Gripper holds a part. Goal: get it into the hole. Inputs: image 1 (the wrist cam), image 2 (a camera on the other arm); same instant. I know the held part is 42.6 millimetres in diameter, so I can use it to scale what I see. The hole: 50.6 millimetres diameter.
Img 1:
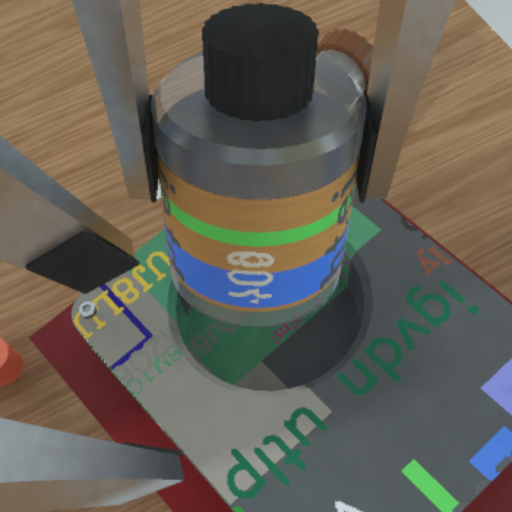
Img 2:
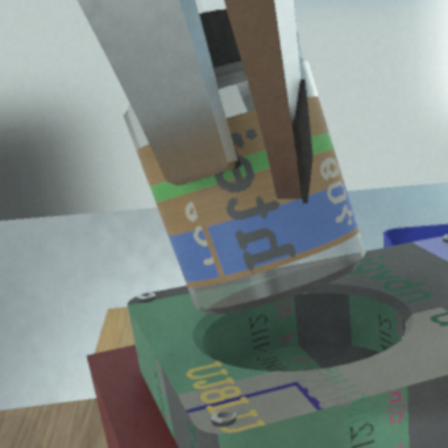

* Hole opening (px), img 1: x=268, y=298
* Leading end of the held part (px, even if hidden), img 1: x=255, y=268
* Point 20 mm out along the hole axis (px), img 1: x=263, y=260
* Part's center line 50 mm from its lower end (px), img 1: x=259, y=83
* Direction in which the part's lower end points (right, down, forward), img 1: [0.00, 0.63, 0.78]
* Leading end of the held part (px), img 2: x=283, y=285
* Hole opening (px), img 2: x=304, y=322
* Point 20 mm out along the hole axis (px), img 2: x=297, y=244
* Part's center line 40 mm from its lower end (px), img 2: x=226, y=118
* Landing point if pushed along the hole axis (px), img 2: x=287, y=325
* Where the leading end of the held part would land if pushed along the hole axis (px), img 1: x=258, y=287

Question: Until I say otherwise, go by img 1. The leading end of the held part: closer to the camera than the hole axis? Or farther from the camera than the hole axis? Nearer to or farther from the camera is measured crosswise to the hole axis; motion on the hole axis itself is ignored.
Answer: Farther

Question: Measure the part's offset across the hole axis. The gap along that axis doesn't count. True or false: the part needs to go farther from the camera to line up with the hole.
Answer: False

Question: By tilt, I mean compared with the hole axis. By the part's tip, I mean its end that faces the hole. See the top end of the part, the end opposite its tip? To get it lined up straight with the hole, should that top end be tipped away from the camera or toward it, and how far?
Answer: Toward the camera, 16 degrees.

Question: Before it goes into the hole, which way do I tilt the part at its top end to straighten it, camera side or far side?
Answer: Camera side

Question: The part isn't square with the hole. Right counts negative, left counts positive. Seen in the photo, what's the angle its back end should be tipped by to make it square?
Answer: 7°

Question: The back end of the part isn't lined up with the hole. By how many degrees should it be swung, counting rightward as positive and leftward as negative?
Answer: -7°
